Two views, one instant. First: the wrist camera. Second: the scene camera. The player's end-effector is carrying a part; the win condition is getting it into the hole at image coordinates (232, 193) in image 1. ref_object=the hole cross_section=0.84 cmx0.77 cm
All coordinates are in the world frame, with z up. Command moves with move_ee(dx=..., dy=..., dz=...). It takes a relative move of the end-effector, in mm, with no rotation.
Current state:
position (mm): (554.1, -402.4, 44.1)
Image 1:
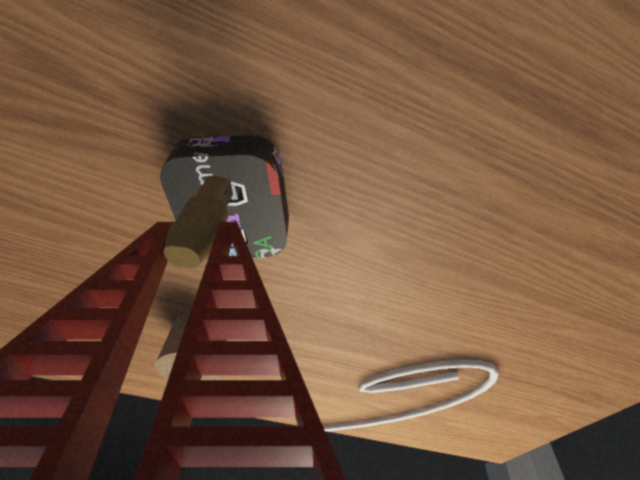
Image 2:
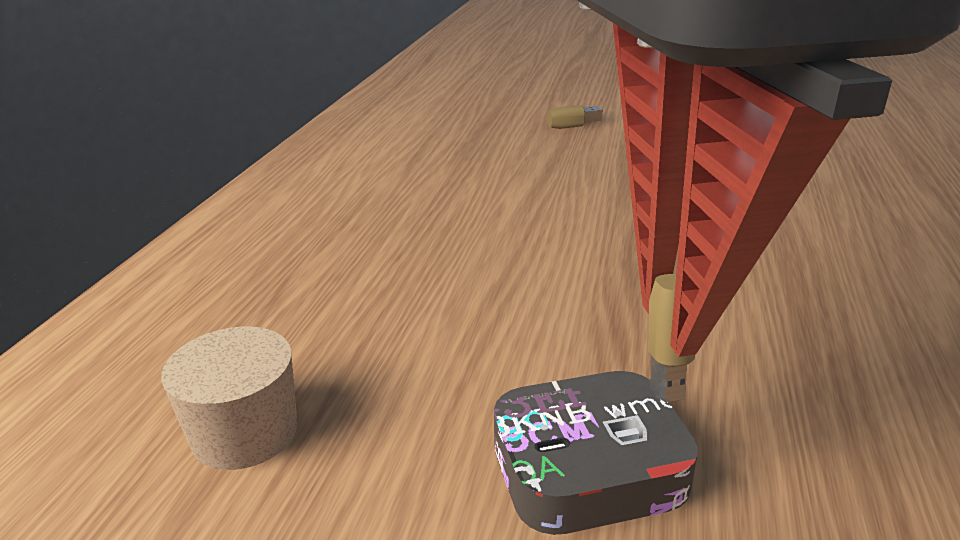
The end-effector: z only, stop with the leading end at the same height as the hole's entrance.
move_ee(dx=0.0, dy=0.0, dz=-10.7)
